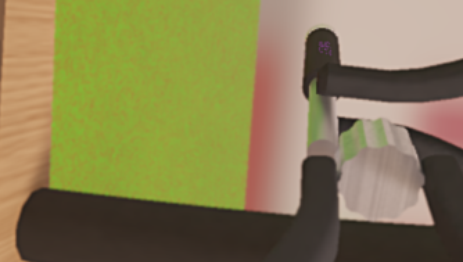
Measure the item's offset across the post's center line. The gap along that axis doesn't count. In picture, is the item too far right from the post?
Yes

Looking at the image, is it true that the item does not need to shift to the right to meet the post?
Yes
